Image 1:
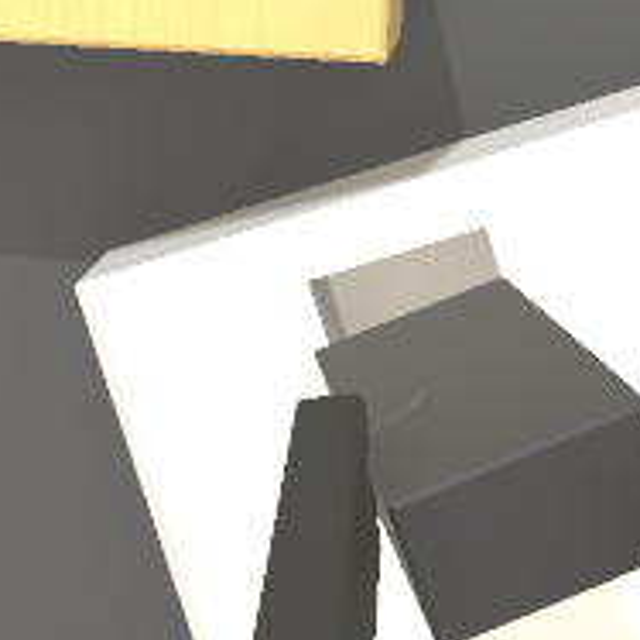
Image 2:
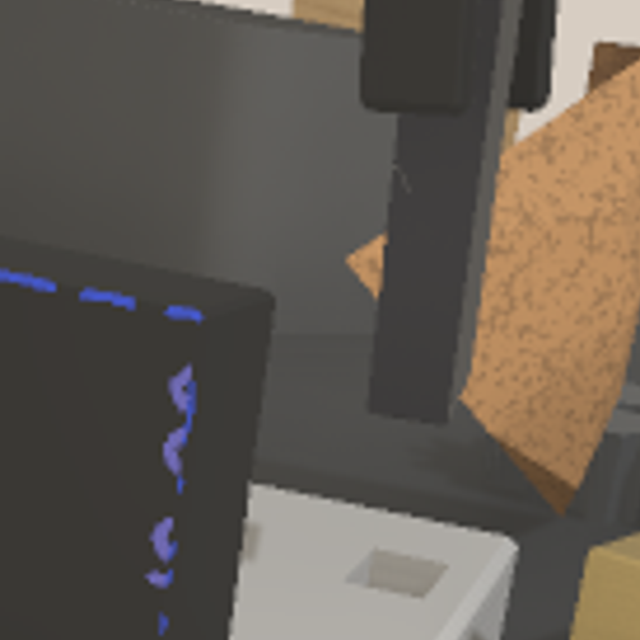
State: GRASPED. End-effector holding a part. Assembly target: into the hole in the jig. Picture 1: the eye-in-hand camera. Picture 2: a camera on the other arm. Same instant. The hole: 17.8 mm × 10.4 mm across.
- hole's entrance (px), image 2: (397, 572)
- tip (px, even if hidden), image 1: (427, 366)

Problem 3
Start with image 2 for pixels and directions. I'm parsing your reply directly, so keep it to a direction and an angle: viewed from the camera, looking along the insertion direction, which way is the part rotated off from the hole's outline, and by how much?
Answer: counterclockwise 2.3°

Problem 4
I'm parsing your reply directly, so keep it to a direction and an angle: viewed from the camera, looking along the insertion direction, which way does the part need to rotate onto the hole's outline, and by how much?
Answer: clockwise 2.3°

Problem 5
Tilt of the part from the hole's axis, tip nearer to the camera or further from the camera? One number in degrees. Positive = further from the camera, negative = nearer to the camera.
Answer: 10.7

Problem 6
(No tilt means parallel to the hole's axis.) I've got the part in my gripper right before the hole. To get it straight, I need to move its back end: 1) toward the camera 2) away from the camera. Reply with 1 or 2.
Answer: 2
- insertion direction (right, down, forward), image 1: [0.04, -0.11, 0.99]
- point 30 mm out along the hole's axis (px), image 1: (396, 388)
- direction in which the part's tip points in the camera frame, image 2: [-0.08, 0.83, 0.56]
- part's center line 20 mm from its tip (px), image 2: (439, 231)
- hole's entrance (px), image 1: (413, 305)
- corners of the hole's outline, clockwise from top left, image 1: (307, 280), (485, 225), (519, 330), (341, 384)

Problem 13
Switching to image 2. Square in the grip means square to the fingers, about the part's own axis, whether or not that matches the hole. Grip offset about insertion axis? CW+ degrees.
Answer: -14.5°
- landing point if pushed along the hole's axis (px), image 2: (389, 575)
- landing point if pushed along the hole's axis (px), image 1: (436, 305)

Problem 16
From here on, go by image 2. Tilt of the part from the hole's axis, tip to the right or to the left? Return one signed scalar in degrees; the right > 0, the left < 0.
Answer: 2.4

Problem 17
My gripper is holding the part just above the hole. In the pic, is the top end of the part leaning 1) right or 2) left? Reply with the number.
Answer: 2
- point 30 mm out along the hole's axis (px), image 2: (438, 334)

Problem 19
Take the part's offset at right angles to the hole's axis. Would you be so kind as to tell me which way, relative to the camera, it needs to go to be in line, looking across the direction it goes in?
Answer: Away from the camera

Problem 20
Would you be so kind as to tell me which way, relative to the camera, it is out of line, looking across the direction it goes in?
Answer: Toward the camera
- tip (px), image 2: (419, 395)
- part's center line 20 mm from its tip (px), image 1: (467, 421)
